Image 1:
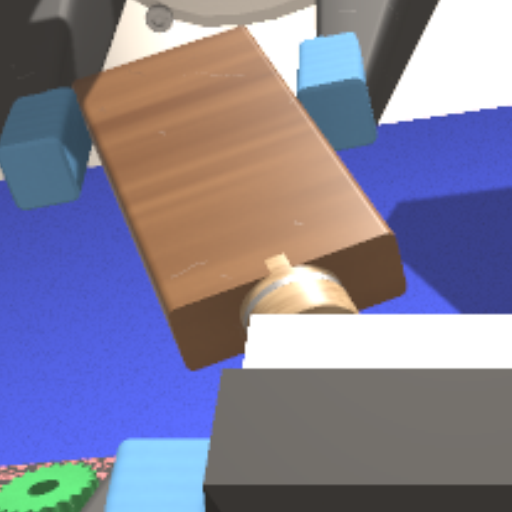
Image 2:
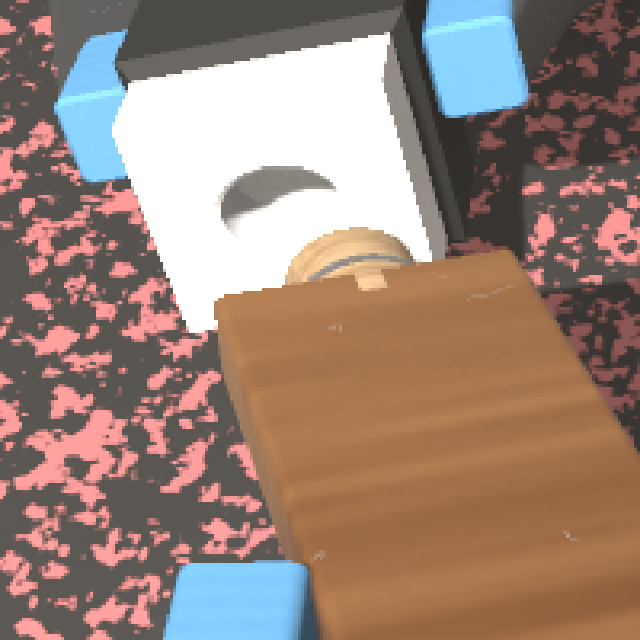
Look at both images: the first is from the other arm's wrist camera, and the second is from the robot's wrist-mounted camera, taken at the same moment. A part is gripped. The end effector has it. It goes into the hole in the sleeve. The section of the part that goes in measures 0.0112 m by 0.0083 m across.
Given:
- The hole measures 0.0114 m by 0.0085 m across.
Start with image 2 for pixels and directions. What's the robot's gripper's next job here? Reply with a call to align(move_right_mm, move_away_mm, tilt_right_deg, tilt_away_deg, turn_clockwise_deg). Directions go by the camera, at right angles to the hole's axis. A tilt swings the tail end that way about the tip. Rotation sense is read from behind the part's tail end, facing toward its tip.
align(-6.8, 3.5, -17, 8, -12)
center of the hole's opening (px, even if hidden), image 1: [387, 412]
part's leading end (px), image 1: [312, 341]
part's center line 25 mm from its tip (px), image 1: [250, 229]
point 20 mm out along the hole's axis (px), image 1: [388, 300]
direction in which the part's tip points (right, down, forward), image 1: [0.32, 0.55, -0.77]
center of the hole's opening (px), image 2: [280, 212]
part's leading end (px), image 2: [348, 269]
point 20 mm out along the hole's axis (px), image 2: [249, 336]
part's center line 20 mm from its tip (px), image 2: [405, 390]
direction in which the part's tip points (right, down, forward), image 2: [-0.29, -0.57, 0.77]
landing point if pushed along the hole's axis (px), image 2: [361, 197]
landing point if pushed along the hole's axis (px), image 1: [306, 412]

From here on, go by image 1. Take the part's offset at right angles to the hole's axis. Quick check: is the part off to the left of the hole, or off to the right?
It's off to the left.

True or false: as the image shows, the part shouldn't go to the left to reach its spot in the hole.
True
